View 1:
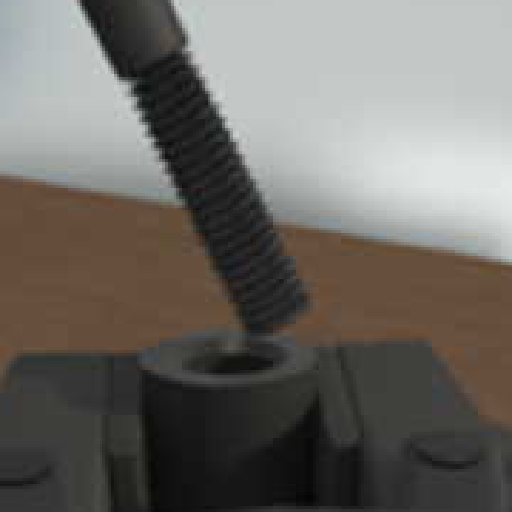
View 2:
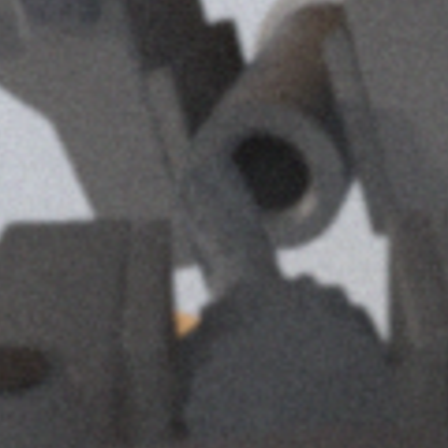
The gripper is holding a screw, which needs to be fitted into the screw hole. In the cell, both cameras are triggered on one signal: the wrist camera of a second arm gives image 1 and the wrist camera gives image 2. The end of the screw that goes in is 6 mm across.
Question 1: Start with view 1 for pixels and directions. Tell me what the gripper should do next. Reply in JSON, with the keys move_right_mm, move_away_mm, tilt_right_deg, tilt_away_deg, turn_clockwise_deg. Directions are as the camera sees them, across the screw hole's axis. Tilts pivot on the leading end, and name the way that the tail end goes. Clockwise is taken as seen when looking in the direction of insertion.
{"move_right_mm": -4.0, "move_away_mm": 0.9, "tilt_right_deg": 25, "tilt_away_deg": -1, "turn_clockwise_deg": 0}
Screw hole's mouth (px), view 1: [228, 355]
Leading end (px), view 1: [279, 319]
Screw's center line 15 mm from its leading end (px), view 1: [189, 134]
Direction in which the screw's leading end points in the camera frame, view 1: [0.41, 0.80, 0.43]
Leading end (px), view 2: [209, 189]
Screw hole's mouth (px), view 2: [266, 178]
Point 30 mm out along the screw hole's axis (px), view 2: [157, 354]
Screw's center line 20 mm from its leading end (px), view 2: [245, 283]
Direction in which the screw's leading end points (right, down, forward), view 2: [-0.23, -0.49, 0.84]
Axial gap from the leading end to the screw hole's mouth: 3 mm
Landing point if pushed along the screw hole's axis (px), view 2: [219, 174]
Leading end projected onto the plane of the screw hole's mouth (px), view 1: [280, 358]
